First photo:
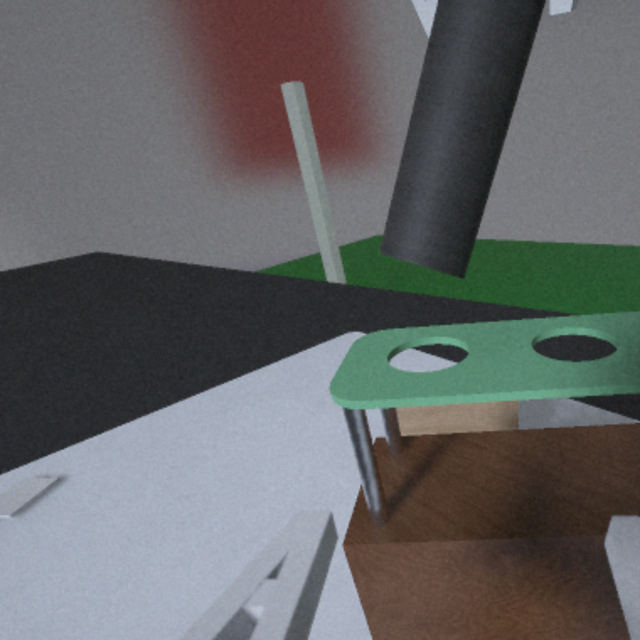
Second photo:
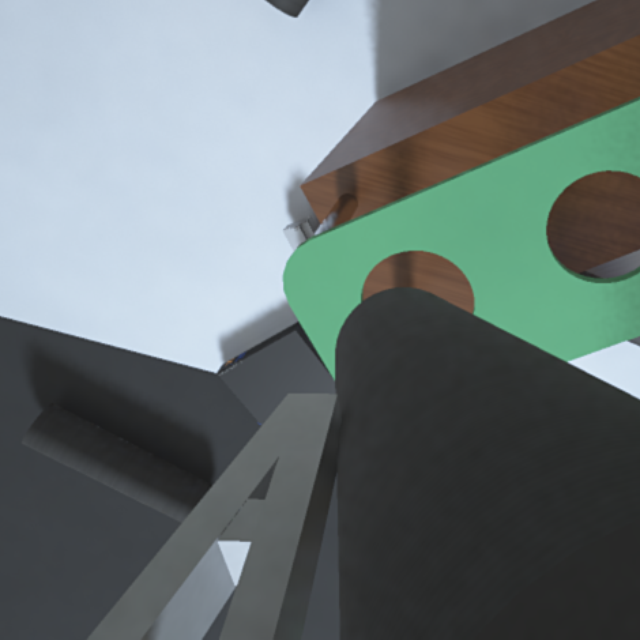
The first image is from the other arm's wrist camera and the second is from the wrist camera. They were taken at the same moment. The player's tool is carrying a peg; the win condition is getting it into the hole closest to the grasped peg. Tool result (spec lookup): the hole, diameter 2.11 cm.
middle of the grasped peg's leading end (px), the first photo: [422, 265]
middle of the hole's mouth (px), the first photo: [428, 353]
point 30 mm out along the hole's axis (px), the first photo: [412, 228]
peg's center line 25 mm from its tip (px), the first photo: [452, 150]
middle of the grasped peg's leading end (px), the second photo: [402, 354]
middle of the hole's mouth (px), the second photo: [417, 303]
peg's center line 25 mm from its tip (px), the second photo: [425, 389]
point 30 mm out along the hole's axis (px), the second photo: [396, 400]
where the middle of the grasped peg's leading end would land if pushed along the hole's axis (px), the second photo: [417, 292]
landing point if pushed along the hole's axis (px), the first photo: [432, 349]
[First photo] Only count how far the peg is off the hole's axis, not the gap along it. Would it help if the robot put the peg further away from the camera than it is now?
No
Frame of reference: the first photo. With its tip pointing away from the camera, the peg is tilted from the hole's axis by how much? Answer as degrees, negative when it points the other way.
-12
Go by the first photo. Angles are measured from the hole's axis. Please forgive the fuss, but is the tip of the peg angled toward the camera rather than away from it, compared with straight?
Yes
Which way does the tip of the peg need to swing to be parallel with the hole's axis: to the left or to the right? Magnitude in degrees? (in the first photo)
23° right
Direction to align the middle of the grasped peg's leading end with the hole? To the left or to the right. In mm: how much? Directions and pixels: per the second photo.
0.5 mm right
